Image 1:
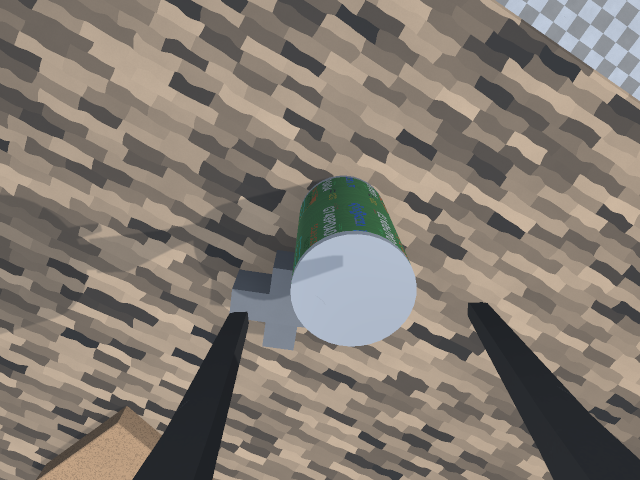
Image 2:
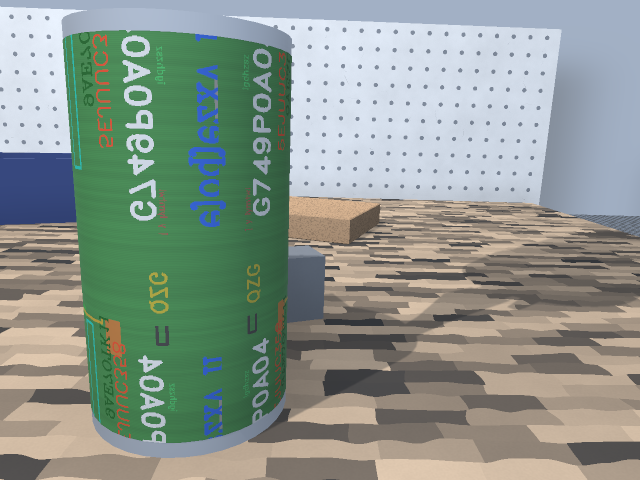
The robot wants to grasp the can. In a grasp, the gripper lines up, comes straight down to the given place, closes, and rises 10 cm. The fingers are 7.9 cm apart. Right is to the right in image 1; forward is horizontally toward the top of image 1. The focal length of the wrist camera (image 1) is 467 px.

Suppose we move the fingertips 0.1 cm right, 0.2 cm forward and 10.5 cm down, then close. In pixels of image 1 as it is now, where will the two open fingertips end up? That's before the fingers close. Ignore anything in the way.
(275, 217) and (414, 211)

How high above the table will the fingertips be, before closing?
8.7 cm

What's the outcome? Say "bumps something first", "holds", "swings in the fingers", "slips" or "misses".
slips
